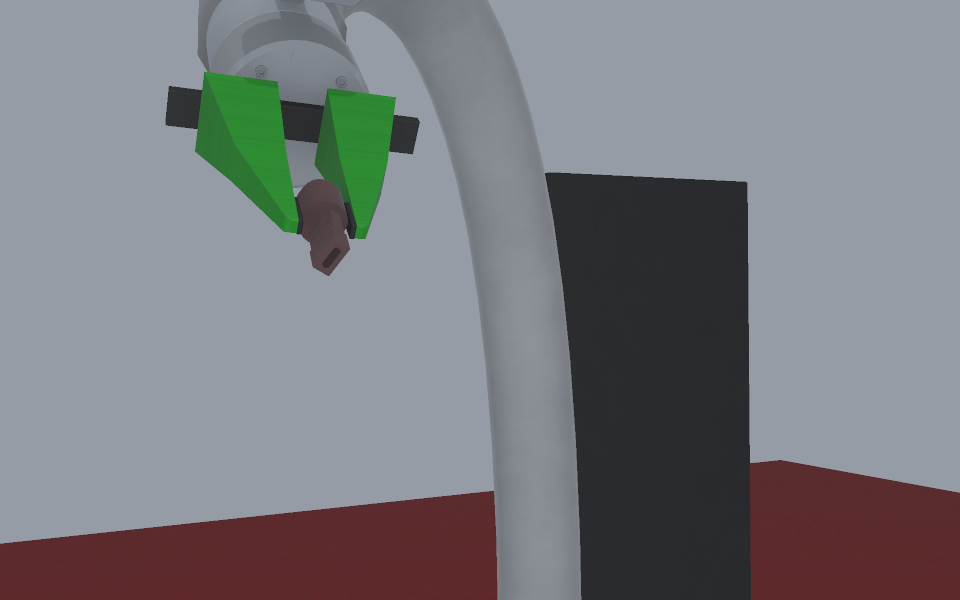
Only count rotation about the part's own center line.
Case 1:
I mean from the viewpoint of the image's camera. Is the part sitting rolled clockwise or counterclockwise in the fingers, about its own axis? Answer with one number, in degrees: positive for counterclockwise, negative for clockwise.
-26
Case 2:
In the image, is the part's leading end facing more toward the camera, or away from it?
toward
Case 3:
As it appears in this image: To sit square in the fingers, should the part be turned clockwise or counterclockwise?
counterclockwise
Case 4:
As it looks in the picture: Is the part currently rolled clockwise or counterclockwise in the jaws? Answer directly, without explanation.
clockwise
